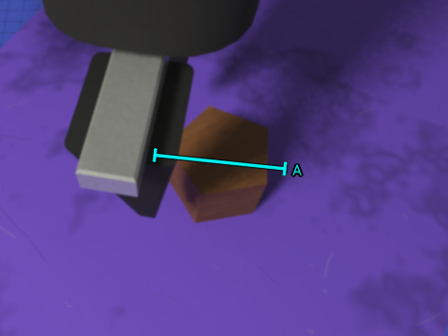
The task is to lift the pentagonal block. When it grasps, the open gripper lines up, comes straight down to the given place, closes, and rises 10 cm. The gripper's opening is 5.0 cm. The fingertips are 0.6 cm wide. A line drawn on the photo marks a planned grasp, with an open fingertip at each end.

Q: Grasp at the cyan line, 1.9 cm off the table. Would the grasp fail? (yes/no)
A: no
